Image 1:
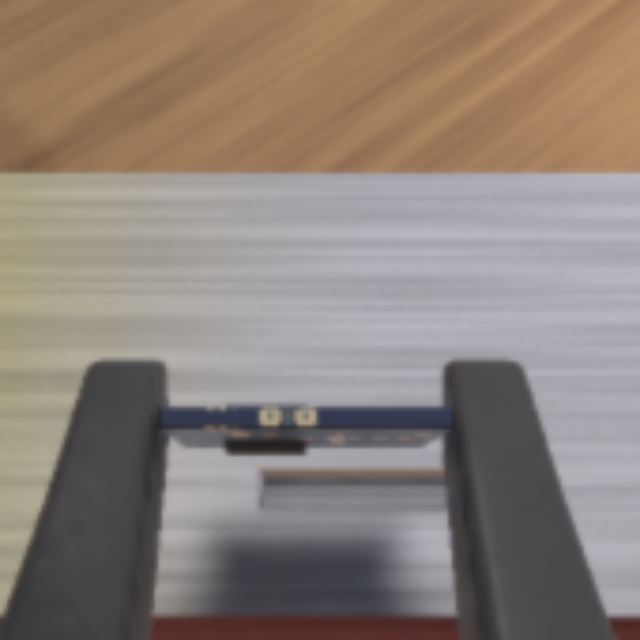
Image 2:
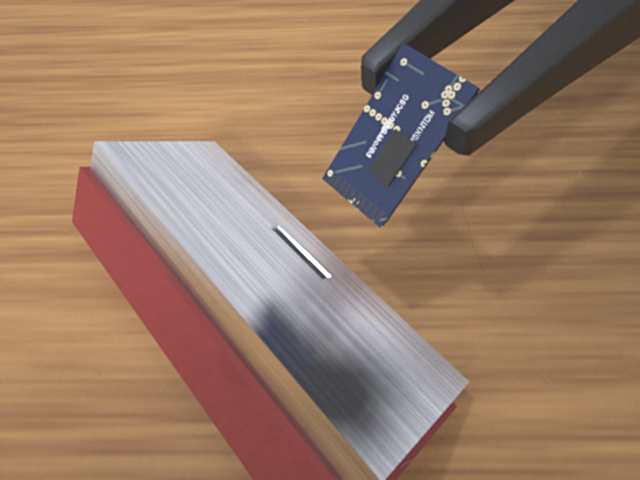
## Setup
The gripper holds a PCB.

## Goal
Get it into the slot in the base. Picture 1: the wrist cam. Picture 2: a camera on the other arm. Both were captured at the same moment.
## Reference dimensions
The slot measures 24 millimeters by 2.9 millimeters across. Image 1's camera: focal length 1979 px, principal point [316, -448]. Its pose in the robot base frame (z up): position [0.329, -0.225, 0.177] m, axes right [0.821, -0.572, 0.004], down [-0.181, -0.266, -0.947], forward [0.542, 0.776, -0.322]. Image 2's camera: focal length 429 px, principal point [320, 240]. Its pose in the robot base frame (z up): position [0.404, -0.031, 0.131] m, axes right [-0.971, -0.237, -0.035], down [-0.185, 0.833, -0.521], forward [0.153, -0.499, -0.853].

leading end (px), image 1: [303, 438]
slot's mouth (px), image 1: [376, 489]
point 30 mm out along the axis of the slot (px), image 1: [386, 423]
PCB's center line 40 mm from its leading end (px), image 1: [305, 417]
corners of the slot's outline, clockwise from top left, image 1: [262, 474], [489, 474], [490, 504], [262, 504]
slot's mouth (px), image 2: [299, 251]
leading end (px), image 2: [351, 202]
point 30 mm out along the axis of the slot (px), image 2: [341, 168]
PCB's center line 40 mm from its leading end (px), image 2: [440, 65]
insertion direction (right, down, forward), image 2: [-0.40, 0.76, 0.51]
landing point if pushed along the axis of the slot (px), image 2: [316, 267]
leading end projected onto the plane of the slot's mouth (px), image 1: [303, 490]
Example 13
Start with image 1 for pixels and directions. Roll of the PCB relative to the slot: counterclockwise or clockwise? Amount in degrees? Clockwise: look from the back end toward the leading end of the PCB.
0 deg
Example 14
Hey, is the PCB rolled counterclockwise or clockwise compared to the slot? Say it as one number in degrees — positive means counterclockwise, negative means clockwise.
0
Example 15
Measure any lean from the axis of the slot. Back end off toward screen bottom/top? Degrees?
Toward screen bottom, 10°
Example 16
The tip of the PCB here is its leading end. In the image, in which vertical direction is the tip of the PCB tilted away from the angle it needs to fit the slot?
Up
